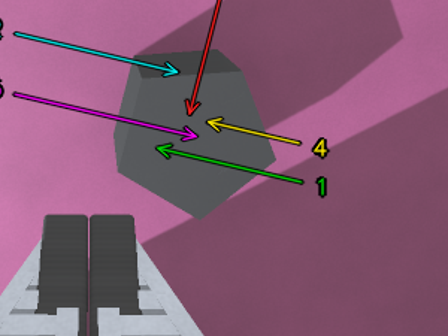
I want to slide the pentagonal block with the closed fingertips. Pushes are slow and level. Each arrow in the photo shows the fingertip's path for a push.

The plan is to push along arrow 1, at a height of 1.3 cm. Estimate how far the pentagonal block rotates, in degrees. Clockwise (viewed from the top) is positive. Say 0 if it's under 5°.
41

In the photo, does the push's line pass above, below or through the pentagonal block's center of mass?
Below it

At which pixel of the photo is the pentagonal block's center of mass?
(186, 123)

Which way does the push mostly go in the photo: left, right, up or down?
left

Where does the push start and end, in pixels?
From (301, 182) to (158, 148)
